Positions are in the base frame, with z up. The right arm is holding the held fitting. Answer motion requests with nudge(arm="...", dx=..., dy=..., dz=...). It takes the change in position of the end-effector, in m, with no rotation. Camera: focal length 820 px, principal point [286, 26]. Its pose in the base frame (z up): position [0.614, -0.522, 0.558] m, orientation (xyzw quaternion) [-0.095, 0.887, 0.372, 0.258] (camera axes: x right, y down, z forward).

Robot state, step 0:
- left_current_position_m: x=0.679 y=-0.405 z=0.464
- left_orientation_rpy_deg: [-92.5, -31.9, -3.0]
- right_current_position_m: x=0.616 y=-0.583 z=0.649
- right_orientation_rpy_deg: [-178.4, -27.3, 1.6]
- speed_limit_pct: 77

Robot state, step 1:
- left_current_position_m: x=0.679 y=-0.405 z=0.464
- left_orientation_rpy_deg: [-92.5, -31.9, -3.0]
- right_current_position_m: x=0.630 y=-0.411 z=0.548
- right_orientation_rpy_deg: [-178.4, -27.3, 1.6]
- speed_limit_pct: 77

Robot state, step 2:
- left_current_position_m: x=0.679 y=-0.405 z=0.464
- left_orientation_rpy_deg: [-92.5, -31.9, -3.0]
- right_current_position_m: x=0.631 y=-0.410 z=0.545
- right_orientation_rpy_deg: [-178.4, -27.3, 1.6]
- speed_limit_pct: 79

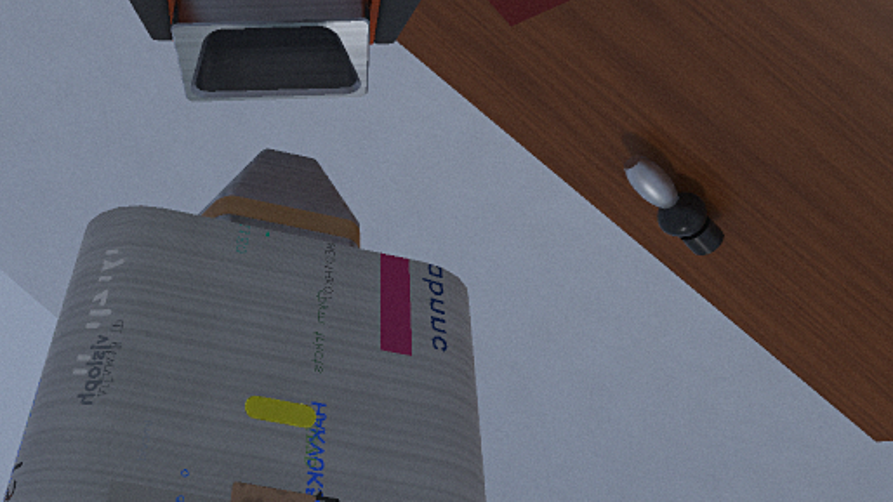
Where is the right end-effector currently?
x=0.631 y=-0.410 z=0.545
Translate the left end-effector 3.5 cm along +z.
nudge(arm="left", dx=0.000, dy=0.000, dz=0.035)
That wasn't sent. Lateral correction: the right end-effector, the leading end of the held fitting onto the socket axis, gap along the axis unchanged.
nudge(arm="right", dx=0.002, dy=-0.002, dz=0.001)
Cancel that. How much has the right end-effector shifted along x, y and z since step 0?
x=0.015 y=0.173 z=-0.104
